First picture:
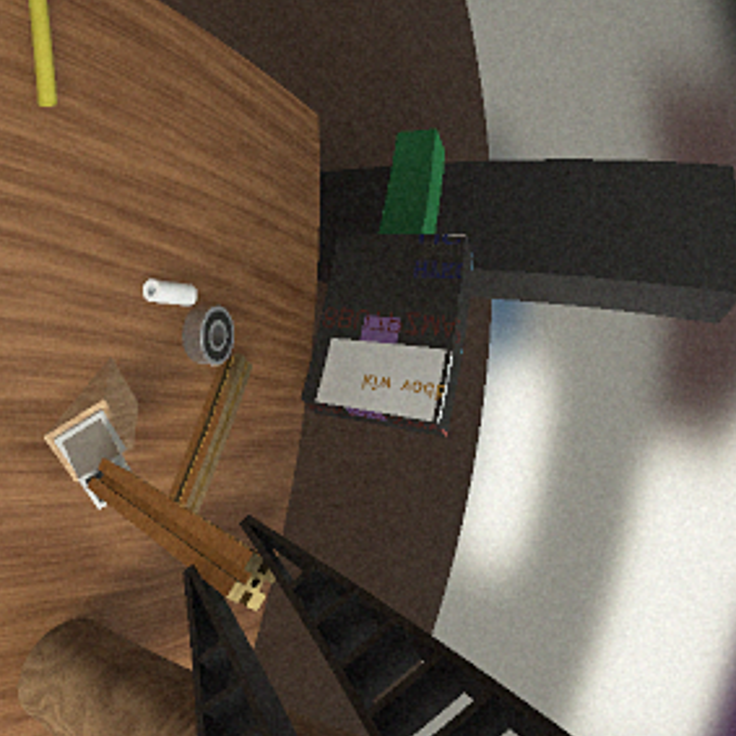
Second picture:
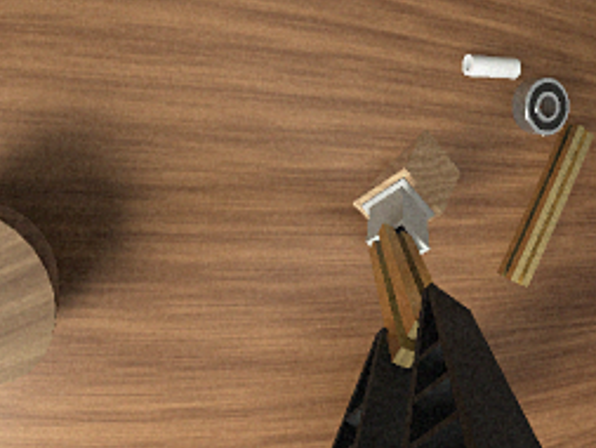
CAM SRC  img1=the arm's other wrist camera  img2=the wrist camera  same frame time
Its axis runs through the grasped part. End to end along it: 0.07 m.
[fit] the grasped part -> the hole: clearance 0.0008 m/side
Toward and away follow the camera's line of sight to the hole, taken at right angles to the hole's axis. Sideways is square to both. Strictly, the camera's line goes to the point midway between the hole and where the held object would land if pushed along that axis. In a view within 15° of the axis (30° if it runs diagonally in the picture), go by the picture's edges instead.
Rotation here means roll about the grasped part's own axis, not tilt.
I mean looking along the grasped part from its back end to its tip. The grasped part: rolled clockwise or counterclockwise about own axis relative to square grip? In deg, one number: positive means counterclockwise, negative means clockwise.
11.9
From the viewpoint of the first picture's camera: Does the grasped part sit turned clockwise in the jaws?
No
